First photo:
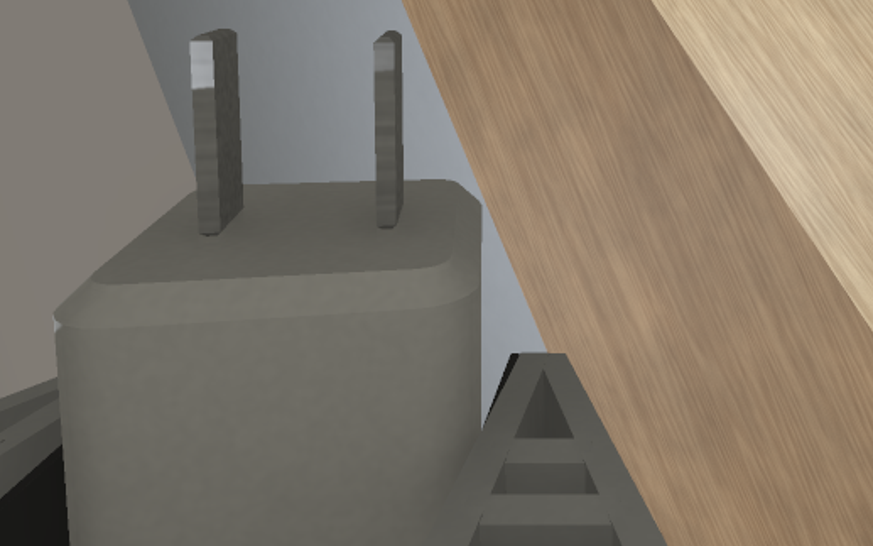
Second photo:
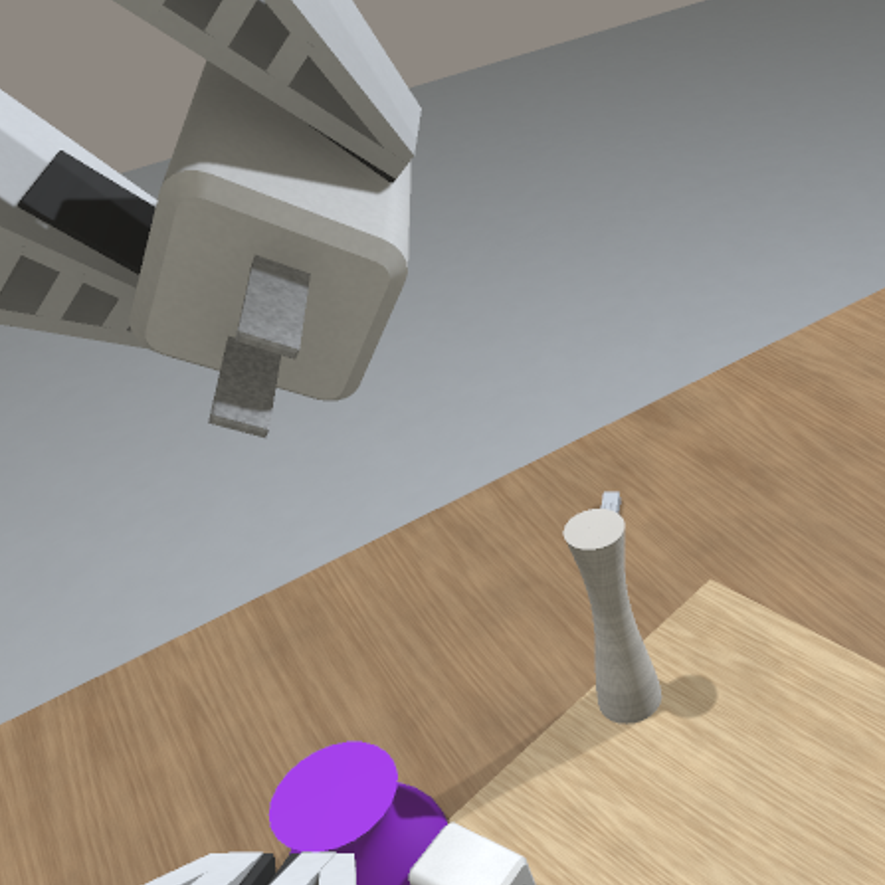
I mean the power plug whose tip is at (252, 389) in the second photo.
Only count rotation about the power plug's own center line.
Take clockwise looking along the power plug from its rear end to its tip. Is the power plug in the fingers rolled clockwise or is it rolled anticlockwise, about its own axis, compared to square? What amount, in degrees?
14° clockwise

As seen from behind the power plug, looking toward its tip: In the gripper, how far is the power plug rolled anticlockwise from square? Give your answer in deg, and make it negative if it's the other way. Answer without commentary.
-14

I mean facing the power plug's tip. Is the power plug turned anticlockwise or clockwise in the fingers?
anticlockwise

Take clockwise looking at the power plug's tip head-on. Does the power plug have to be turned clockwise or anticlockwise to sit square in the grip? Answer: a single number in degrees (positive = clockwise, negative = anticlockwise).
14
